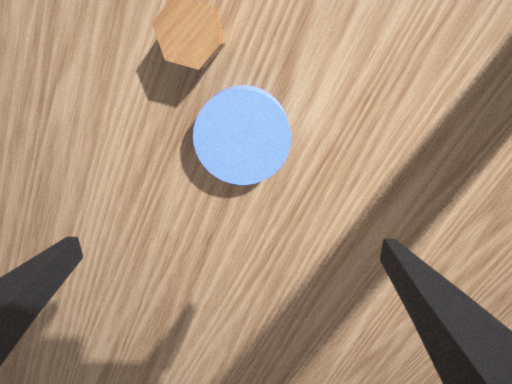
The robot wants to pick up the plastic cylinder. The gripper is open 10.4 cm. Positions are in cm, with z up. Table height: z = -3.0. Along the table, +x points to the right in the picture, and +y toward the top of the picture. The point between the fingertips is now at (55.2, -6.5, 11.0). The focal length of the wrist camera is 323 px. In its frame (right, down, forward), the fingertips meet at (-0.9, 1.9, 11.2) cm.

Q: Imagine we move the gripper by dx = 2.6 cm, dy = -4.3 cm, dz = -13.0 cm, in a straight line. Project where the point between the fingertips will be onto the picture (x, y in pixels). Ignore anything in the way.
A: (280, 197)

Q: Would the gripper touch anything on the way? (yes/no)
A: no
